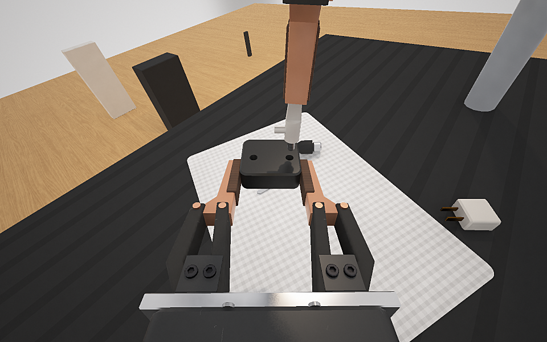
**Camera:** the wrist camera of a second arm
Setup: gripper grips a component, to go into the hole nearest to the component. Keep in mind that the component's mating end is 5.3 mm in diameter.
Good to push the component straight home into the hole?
Yes. It's lined up and straight, so slide it straight in.
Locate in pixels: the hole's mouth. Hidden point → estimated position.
(289, 157)
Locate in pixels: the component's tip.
(290, 149)
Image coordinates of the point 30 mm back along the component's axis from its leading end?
(294, 113)
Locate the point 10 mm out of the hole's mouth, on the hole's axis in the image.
(290, 147)
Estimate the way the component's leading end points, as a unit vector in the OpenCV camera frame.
[-0.01, 0.69, 0.72]
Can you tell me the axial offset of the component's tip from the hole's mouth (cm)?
0.82 cm
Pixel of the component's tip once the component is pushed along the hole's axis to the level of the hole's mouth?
(289, 157)
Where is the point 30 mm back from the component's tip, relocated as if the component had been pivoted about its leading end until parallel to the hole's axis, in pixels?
(294, 113)
